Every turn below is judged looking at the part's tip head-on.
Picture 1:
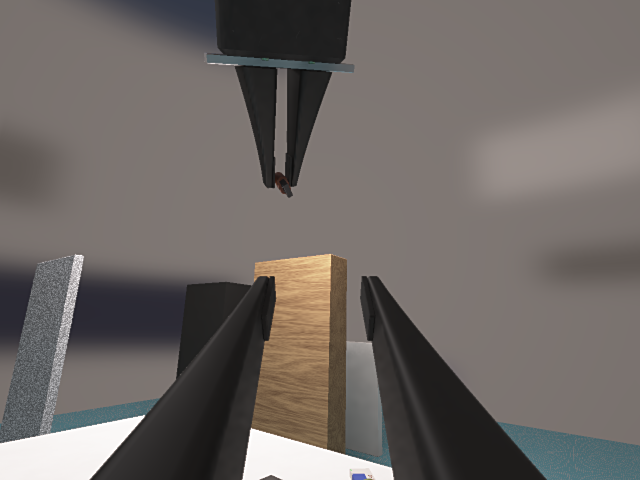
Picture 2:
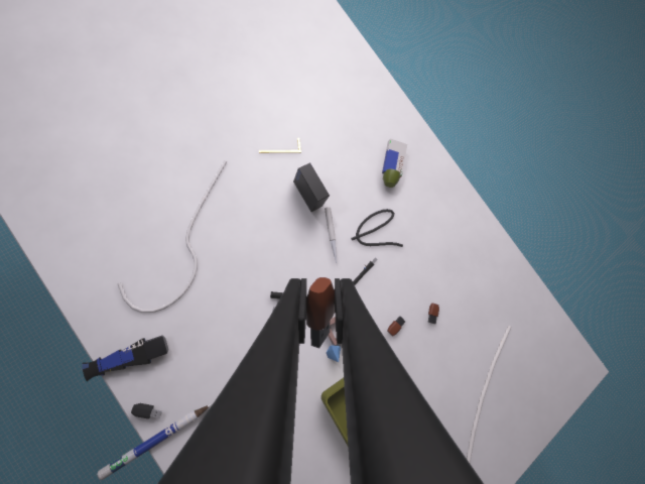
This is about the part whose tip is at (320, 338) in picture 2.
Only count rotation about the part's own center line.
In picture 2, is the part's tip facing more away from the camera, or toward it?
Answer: Away
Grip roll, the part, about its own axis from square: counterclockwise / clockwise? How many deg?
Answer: Counterclockwise, 26°
